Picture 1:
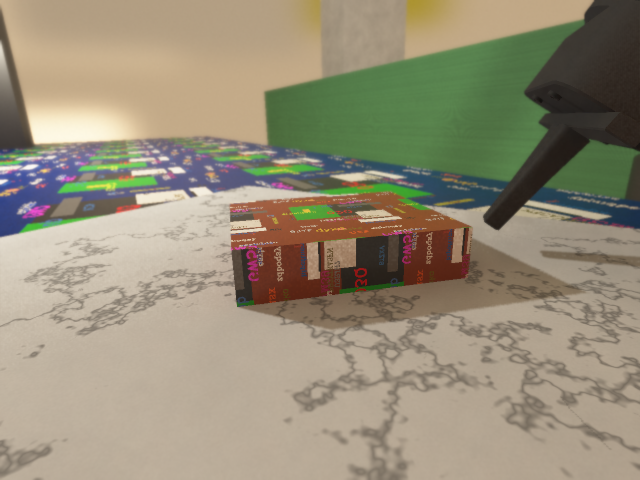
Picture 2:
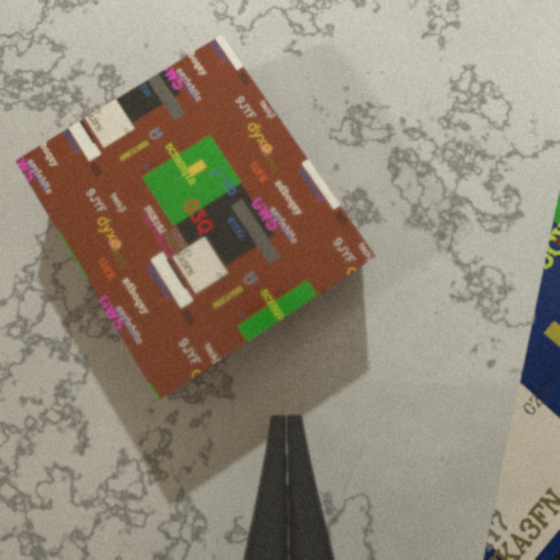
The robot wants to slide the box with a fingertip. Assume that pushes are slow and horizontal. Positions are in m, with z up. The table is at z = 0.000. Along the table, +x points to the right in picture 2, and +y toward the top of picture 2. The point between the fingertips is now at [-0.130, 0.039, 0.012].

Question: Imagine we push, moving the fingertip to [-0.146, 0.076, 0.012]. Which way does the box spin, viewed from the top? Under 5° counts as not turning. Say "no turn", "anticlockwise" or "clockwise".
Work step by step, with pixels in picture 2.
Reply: The push goes from [286, 422] to [236, 305].
In picture 2, it goes mostly up.
The center of mass is at [199, 216].
The push's line passes through the center of mass.
Pushing up, through the center of mass, slides it with almost no turn.
Answer: no turn
